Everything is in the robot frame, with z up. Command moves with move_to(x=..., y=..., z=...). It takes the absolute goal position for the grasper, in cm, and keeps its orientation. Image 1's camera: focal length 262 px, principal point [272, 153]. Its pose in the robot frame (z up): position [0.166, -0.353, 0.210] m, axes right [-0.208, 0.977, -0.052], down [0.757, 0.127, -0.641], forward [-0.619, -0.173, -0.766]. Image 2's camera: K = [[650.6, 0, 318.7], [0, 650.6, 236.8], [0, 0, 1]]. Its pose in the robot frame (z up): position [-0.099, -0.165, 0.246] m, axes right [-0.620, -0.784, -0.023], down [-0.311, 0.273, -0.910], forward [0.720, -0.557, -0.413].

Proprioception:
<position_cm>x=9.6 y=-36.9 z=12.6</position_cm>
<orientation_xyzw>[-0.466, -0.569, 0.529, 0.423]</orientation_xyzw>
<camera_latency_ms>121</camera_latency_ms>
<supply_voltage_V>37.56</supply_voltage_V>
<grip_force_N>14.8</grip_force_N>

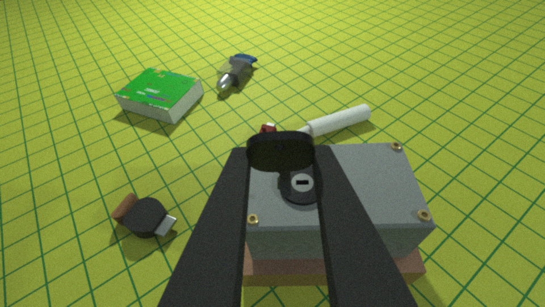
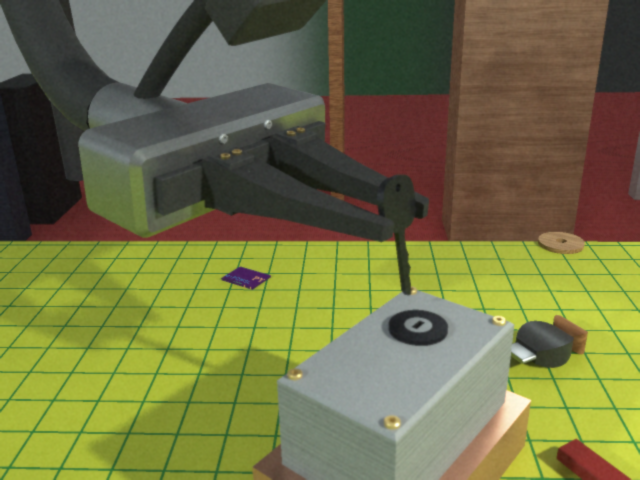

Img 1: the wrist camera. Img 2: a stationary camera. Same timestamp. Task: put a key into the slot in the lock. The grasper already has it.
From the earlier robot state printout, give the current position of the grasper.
x=9.6 y=-36.9 z=12.6
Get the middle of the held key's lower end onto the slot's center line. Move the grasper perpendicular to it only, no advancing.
move_to(x=8.1, y=-36.1, z=12.6)
